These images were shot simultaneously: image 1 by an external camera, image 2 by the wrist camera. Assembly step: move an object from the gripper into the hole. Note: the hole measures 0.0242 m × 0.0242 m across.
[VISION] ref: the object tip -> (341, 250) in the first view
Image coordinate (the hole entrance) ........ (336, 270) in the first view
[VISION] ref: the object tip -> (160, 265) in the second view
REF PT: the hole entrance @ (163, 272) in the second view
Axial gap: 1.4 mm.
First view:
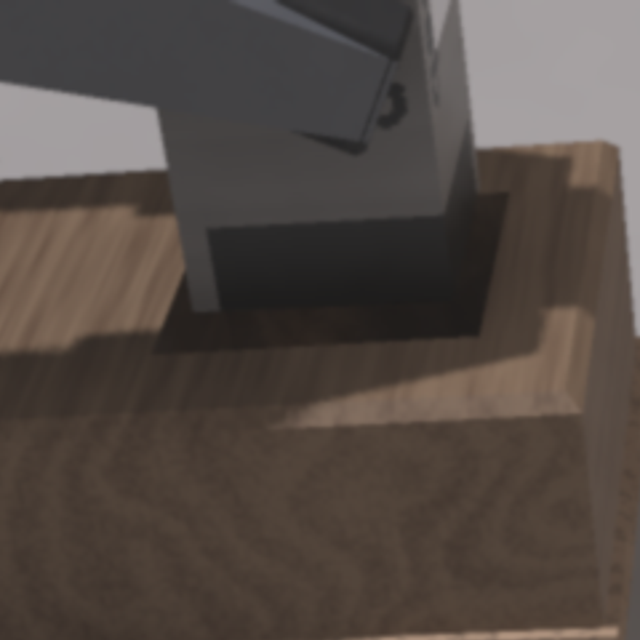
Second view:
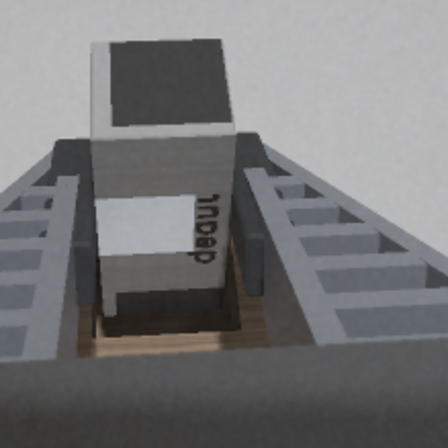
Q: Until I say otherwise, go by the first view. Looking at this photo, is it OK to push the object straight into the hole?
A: Yes. It's lined up and straight, so push it straight in.
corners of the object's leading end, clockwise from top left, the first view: (237, 202), (480, 189), (454, 302), (193, 315)
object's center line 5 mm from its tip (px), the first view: (332, 188)
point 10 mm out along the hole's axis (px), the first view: (317, 146)
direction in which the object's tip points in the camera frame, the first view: [0.10, 0.80, 0.59]
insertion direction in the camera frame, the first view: [0.11, 0.80, 0.59]
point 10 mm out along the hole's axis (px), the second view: (163, 236)
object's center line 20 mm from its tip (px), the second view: (160, 189)
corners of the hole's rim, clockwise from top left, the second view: (92, 218), (227, 212), (241, 330), (92, 338)
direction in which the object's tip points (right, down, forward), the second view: [-0.03, 0.70, 0.72]
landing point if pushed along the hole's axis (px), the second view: (160, 269)
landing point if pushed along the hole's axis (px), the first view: (343, 267)
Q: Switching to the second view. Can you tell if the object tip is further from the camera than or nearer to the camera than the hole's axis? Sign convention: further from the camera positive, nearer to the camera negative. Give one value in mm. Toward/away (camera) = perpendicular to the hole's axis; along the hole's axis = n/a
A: 0.5
